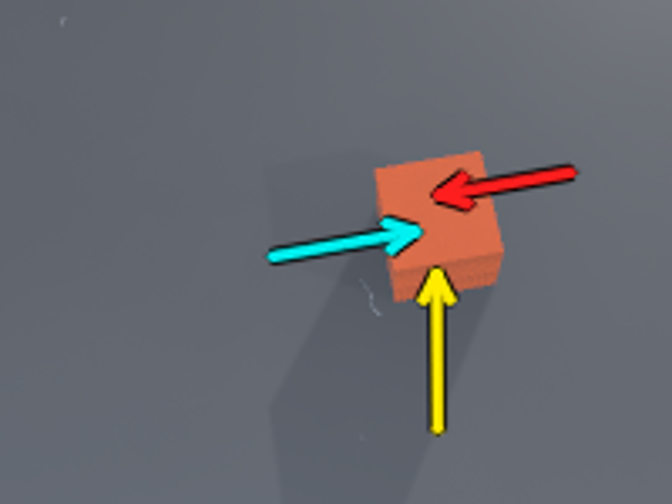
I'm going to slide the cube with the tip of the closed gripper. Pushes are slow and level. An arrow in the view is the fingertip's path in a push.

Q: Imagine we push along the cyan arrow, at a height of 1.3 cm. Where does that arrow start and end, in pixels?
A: From (272, 256) to (414, 231)

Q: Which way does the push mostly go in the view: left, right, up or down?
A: right

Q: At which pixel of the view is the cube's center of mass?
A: (436, 228)

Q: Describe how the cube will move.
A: It slides along with almost no turn.
